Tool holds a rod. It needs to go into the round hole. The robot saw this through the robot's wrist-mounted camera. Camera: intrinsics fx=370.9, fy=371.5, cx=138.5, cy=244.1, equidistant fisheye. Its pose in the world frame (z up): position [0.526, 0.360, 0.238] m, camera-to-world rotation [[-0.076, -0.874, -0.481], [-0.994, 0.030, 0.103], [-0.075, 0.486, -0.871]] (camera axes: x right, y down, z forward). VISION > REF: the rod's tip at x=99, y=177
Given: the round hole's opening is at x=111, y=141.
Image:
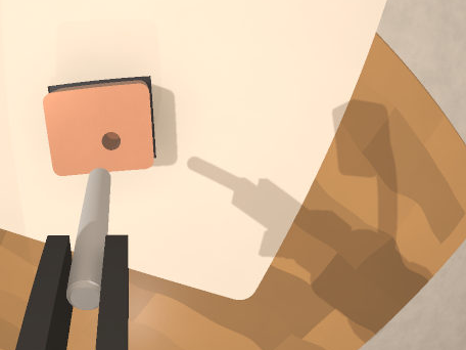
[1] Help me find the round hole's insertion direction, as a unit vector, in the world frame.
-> [0.00, 0.08, -1.00]
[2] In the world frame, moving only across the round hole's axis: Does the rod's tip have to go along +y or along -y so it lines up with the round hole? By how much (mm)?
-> -y, 1 mm
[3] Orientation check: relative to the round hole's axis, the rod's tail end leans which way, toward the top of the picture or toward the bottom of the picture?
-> down
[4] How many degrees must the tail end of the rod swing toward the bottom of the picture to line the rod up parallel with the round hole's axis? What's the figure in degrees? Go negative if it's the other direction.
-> -3
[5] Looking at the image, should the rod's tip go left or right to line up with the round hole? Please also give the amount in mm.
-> 0 mm
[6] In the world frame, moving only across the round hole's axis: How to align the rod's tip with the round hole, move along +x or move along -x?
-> +x
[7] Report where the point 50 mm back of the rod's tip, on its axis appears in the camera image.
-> x=91, y=240
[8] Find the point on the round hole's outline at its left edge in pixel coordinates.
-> x=101, y=141
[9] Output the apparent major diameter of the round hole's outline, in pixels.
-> 19 px
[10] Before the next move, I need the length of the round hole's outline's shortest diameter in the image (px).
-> 18 px
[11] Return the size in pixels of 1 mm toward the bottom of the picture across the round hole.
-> 1.7
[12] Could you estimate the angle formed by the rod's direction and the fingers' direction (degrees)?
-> 5 deg
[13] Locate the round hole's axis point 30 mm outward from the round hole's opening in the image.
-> x=106, y=154
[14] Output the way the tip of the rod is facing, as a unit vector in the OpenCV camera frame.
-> [-0.05, -0.53, 0.85]
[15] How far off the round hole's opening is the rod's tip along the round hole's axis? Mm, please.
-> Unclear when looking along the axis: about 56 to 78 mm. A look from the side would help.
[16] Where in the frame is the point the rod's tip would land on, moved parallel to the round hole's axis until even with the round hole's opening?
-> x=110, y=143
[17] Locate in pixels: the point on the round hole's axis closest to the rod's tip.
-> x=100, y=174
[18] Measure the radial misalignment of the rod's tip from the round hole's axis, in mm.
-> 1 mm
